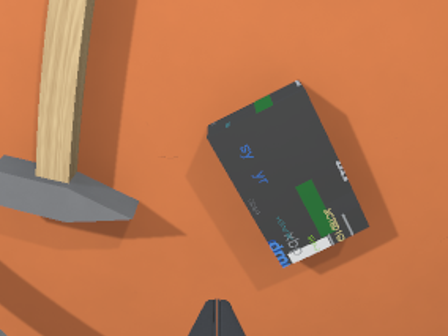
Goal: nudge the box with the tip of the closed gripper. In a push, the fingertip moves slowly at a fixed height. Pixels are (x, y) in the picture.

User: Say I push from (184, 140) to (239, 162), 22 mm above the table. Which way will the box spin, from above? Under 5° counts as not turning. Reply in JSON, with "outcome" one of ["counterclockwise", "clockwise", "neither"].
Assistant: {"outcome": "clockwise"}
